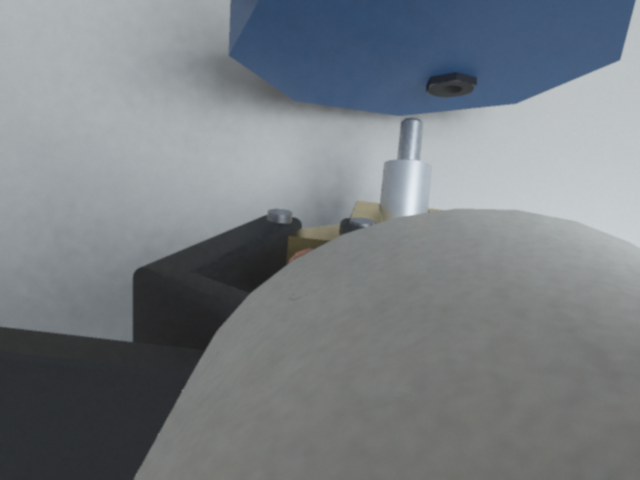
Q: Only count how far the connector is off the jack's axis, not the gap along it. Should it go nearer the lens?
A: No

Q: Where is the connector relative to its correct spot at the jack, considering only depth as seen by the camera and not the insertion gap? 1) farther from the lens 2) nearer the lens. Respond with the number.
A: 2

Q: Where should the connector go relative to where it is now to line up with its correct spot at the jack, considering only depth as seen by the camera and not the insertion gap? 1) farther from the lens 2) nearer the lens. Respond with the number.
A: 1

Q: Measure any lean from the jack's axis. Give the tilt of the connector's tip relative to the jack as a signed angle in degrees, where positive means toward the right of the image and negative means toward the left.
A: +5°

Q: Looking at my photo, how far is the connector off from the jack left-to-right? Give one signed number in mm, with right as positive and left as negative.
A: -8.9 mm
